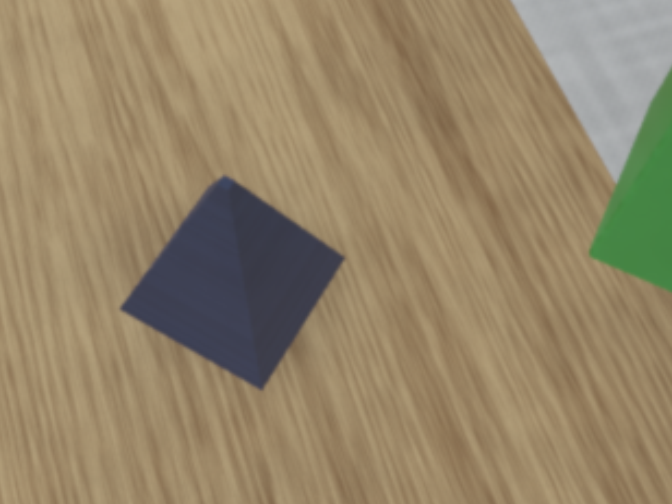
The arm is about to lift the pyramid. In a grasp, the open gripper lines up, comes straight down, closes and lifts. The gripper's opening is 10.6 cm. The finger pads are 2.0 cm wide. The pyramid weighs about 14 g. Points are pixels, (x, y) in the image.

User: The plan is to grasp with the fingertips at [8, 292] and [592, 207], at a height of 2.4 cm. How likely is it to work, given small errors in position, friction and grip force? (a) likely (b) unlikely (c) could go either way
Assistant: c
